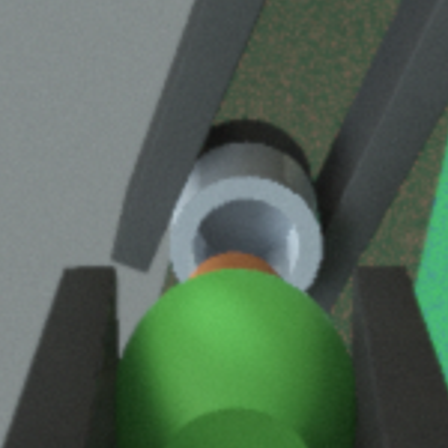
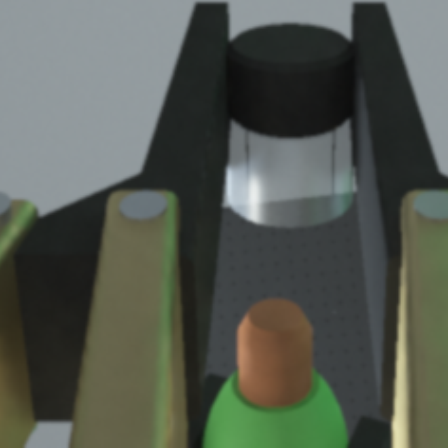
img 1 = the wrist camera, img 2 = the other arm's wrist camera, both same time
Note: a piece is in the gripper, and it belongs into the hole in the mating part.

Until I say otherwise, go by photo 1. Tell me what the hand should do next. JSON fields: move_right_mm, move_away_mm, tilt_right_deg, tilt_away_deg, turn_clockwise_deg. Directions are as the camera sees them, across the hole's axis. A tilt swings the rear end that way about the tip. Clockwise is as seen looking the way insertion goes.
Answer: {"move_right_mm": 1.3, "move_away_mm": 2.8, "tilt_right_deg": 0, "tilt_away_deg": 0, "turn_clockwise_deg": 0}

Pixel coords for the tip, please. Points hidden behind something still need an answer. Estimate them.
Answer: [234, 289]

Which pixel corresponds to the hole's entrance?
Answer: [245, 248]

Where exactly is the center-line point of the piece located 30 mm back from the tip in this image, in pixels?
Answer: [235, 421]

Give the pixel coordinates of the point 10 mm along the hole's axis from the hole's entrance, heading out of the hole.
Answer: [246, 281]

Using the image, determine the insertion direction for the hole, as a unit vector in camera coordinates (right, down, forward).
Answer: [0.00, -0.36, 0.93]

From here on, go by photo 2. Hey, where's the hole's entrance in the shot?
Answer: [290, 195]

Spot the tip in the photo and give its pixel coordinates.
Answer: [275, 314]

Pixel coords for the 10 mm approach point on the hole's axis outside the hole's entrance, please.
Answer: [290, 255]

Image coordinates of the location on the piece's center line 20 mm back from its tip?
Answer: [275, 426]

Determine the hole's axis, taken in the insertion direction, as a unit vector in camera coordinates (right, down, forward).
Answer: [0.00, -0.96, -0.27]

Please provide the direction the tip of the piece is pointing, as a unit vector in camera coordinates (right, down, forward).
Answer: [0.00, -0.96, -0.27]

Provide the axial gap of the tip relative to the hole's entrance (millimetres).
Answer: 19 mm

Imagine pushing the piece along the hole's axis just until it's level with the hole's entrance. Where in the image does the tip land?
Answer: [274, 202]

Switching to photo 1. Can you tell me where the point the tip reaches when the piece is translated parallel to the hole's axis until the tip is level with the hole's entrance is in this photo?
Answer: [234, 226]
